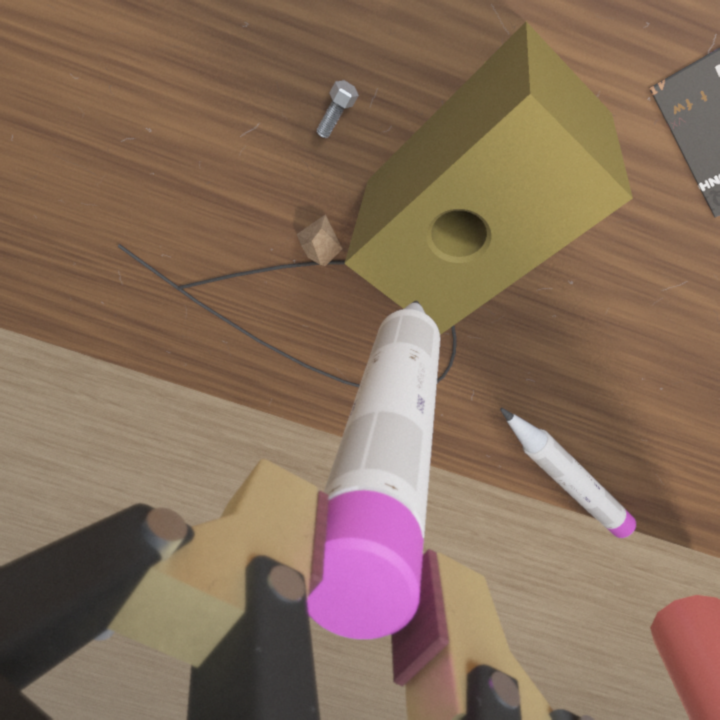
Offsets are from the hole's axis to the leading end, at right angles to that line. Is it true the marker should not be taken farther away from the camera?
Yes
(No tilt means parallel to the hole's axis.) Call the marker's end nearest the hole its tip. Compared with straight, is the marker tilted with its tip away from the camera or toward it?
It's tilted with its tip away from the camera.
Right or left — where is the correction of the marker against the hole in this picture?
Right
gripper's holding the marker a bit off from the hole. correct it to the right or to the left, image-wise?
to the right
